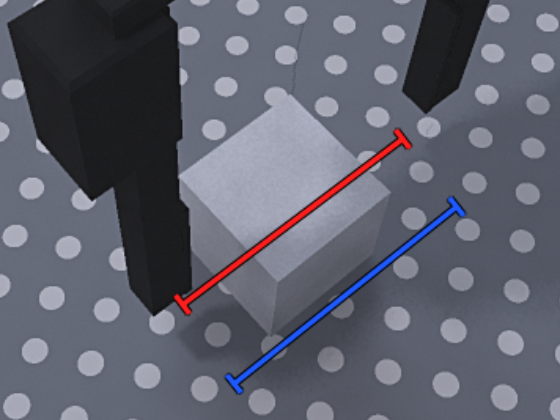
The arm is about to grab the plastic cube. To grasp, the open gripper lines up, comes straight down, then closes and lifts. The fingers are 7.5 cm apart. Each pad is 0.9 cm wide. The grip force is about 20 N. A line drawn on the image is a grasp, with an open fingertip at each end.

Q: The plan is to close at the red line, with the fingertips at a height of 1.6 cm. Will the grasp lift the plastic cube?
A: Yes
